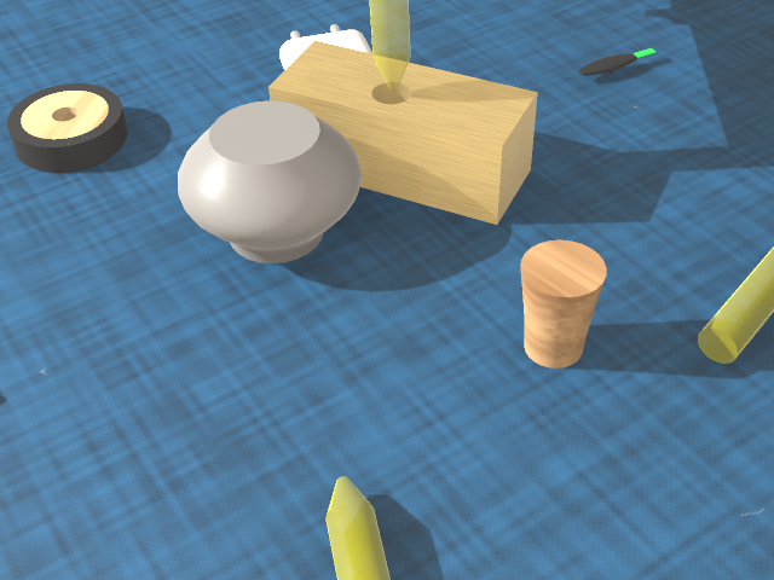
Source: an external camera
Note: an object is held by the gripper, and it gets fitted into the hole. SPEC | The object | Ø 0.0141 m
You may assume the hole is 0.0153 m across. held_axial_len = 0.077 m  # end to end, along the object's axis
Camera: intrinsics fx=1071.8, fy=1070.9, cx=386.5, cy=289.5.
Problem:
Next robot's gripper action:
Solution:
Tilt the object's back end 3° toward the camera, pivoting on its lower end. Shift the object 0.8 mm left and 1.4 mm away from the camera. Then push it straight in.

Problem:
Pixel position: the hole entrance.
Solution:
(391, 93)

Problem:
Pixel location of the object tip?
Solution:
(393, 87)

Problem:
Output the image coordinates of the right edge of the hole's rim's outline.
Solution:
(411, 92)

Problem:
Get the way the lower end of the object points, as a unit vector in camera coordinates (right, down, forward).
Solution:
[0.05, 0.76, 0.64]

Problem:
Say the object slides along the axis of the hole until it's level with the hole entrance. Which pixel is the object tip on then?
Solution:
(393, 95)

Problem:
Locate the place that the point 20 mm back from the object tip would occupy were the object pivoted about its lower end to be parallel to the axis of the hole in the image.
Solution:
(392, 40)

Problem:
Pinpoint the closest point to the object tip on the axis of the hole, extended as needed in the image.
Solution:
(391, 85)

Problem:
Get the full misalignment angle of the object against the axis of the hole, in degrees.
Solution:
4
